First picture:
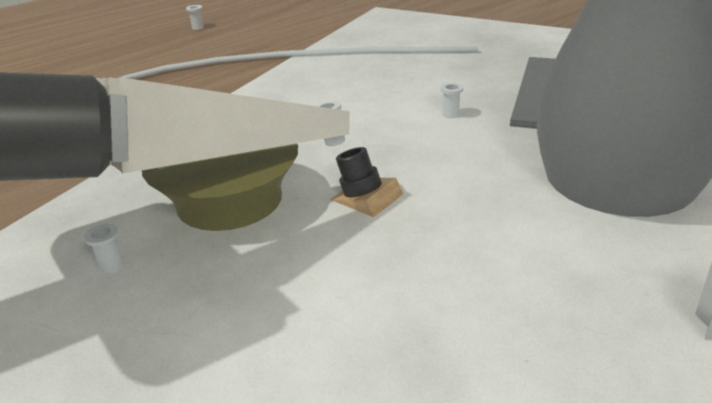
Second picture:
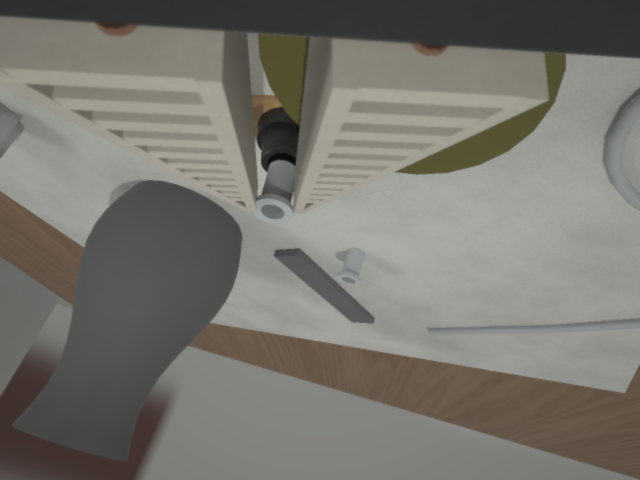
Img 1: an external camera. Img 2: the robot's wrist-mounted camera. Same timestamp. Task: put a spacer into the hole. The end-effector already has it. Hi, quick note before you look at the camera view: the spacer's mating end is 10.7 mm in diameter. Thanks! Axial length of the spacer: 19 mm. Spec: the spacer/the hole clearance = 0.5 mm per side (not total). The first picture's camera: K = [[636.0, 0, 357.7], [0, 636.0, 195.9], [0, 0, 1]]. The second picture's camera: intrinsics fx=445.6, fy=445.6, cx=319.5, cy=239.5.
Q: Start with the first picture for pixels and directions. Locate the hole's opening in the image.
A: (350, 153)

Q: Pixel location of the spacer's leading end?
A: (335, 141)

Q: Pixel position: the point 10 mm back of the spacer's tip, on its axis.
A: (330, 123)

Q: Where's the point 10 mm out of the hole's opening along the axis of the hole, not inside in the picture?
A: (344, 135)

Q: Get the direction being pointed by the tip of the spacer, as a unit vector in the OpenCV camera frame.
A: [0.20, 0.85, 0.48]

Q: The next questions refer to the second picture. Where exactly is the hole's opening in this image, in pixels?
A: (282, 163)

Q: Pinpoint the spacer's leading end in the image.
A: (283, 170)

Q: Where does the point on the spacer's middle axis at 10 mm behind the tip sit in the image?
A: (277, 191)

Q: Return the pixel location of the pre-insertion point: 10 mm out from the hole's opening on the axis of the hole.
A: (282, 183)

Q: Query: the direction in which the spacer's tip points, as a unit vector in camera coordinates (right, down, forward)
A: [0.14, -0.83, 0.55]

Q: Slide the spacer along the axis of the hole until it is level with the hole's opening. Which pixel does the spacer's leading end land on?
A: (283, 152)

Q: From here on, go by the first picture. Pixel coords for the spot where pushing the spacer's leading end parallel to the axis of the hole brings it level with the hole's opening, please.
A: (340, 157)

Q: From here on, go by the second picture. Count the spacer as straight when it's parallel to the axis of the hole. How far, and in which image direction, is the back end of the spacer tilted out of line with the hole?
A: 11° to the left

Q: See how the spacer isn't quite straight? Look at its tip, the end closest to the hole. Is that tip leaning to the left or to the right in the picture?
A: Right

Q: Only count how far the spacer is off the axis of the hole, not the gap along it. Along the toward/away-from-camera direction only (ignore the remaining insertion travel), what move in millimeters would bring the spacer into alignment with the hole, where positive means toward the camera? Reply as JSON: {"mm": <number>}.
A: {"mm": -6.1}

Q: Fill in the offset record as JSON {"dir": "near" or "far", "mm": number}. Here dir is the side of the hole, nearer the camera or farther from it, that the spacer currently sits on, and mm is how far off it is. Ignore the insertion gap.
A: {"dir": "near", "mm": 6.1}
